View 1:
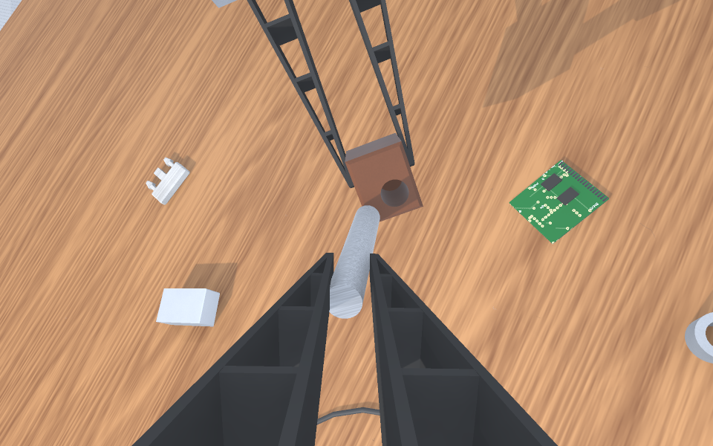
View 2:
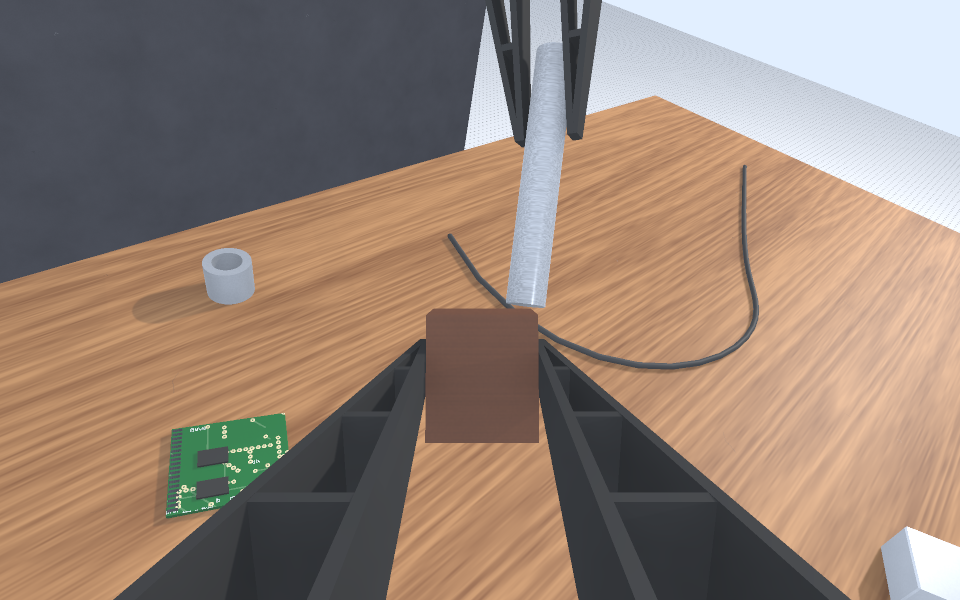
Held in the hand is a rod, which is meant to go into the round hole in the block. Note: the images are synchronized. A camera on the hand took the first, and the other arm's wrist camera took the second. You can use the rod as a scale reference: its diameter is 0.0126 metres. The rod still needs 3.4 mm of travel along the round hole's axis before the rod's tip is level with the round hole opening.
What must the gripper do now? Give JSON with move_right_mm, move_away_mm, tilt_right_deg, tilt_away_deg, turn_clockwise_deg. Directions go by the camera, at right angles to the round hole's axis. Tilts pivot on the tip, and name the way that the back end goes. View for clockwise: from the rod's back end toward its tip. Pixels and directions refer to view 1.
{"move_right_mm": 16.0, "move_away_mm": -8.5, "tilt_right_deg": 7, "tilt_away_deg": 0, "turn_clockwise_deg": 0}
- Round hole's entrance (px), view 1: (394, 193)
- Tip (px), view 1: (367, 217)
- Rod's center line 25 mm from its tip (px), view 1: (362, 235)
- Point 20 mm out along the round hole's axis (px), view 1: (398, 204)
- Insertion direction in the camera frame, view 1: [-0.01, -0.32, 0.95]
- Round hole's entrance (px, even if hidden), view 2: (471, 314)
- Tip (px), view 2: (525, 305)
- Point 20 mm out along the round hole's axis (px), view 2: (471, 250)
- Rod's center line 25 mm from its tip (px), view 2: (534, 228)
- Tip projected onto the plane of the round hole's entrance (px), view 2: (525, 315)
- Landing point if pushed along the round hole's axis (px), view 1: (367, 215)

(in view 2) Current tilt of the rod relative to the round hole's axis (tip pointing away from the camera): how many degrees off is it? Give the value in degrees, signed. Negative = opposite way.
1
